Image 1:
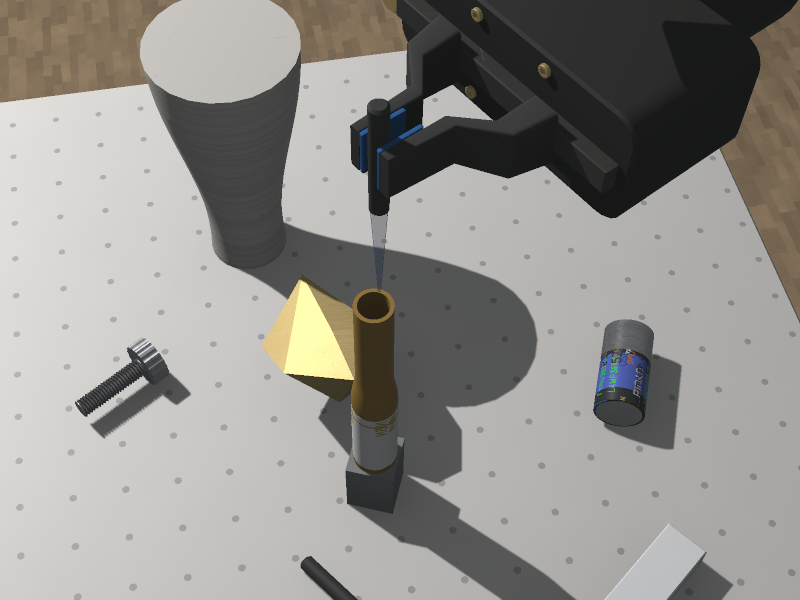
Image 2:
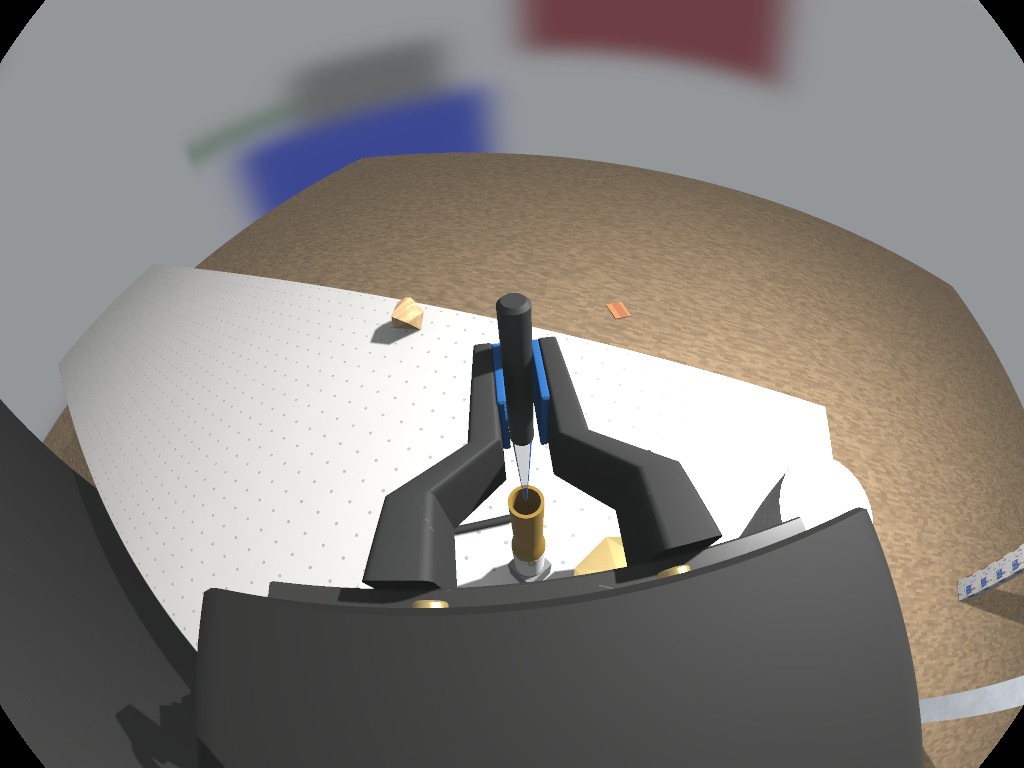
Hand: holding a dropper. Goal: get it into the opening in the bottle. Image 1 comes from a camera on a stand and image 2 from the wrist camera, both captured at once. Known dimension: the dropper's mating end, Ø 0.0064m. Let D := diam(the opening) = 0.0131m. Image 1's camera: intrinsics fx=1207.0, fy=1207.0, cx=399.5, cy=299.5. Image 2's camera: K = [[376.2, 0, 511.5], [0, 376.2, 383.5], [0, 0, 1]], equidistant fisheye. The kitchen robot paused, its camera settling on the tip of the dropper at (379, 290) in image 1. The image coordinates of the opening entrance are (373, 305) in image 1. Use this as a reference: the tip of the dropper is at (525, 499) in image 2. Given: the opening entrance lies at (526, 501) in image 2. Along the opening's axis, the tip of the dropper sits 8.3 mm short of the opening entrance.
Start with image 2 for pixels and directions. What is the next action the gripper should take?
Shift the dropper 2.6 mm to the far side. Then push it straight in.
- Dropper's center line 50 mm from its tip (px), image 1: (379, 207)
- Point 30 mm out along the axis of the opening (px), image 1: (373, 259)
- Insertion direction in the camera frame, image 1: [-0.01, 0.57, 0.82]
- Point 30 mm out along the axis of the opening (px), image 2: (524, 470)
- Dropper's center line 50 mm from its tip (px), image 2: (521, 436)
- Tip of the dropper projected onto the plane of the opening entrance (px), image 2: (526, 506)
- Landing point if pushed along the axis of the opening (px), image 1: (379, 302)
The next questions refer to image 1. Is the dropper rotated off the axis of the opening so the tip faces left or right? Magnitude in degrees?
0 deg
